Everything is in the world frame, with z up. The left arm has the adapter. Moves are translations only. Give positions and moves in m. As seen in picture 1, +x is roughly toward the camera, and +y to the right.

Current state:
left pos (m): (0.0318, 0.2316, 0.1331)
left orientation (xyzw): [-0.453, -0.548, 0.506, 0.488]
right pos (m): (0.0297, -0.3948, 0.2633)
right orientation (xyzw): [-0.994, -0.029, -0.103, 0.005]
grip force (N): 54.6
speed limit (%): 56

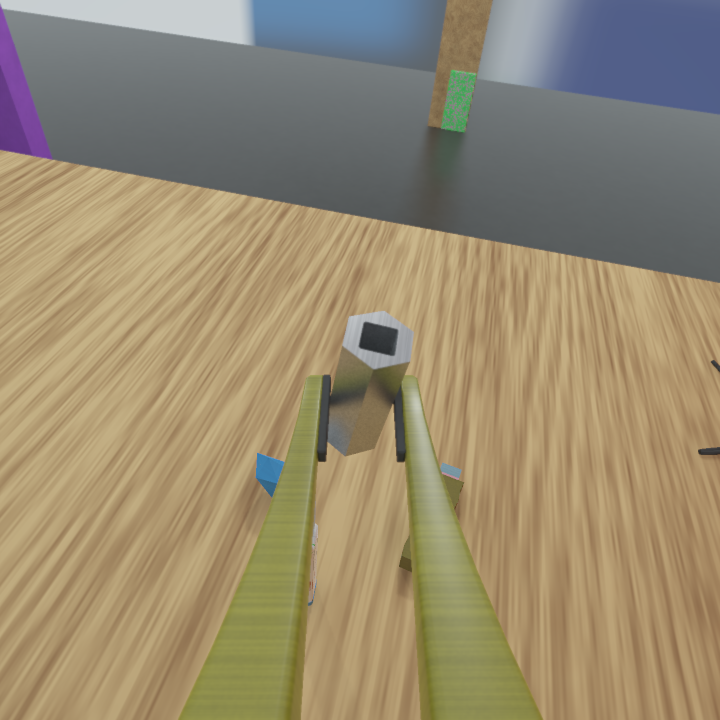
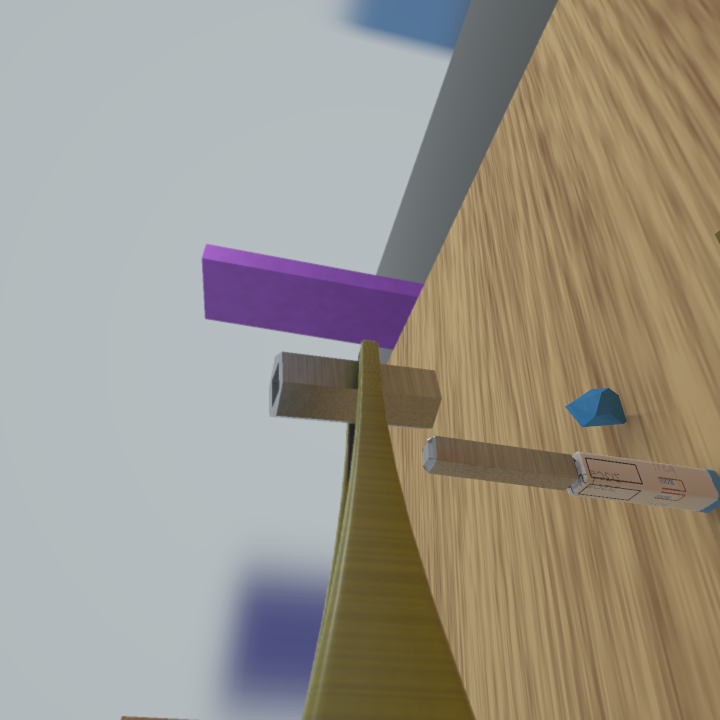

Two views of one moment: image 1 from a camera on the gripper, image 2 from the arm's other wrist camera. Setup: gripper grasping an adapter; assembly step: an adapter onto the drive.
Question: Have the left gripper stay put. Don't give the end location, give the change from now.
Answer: (0.0000, 0.0000, 0.0000)

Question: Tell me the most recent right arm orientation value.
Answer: [-0.994, -0.029, -0.103, 0.005]
